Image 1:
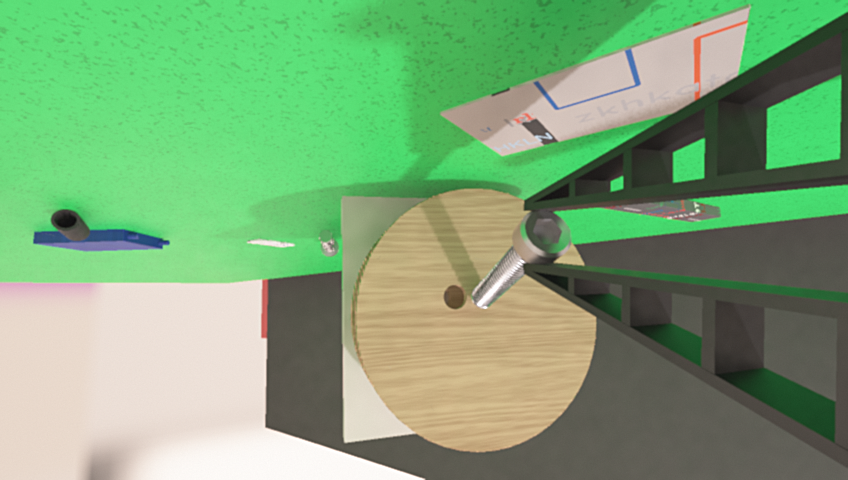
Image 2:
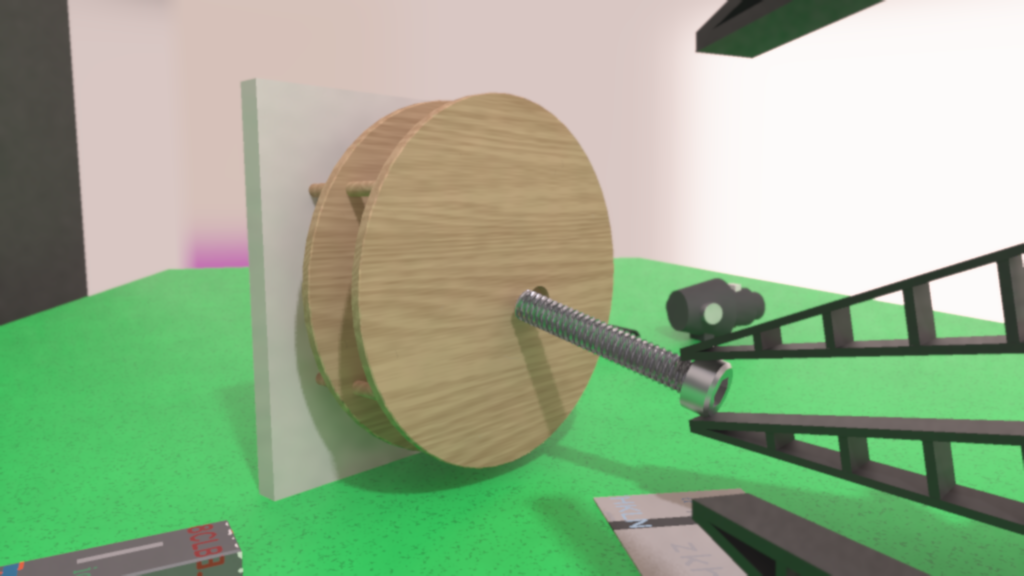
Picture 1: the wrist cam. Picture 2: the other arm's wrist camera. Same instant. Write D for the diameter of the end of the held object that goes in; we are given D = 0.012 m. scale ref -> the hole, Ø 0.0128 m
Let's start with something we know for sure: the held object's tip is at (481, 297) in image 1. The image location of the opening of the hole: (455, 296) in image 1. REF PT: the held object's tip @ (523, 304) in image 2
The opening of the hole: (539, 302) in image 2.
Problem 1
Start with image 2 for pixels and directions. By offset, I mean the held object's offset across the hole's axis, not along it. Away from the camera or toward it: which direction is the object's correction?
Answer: Away from the camera.

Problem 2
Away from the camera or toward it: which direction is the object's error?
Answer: Toward the camera.

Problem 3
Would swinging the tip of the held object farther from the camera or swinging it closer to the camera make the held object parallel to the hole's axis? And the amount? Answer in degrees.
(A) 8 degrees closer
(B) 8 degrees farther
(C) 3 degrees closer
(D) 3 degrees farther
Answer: B

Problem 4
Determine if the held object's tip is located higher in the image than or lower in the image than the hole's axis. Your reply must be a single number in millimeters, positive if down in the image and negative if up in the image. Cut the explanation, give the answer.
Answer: 1.3

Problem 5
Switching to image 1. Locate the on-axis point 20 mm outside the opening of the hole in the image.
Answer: (469, 296)

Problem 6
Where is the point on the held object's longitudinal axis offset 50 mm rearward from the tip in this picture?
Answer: (516, 262)

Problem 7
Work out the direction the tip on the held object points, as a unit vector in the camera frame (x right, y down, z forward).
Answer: [-0.15, 0.42, 0.89]

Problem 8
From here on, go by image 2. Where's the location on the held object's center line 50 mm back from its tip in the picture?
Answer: (640, 356)

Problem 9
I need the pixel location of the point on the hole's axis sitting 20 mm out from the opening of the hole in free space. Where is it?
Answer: (581, 306)

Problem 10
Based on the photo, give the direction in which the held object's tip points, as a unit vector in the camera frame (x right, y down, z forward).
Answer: [-0.77, -0.33, 0.55]

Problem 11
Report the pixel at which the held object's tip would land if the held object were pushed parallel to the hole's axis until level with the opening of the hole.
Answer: (516, 303)

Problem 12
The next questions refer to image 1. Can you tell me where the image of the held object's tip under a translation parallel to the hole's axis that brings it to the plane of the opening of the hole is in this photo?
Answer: (479, 297)

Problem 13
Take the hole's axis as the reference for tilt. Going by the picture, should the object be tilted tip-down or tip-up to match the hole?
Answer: tip-up

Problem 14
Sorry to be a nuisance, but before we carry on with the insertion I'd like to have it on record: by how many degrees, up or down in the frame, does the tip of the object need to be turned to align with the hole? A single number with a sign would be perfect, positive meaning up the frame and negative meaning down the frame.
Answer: +16°
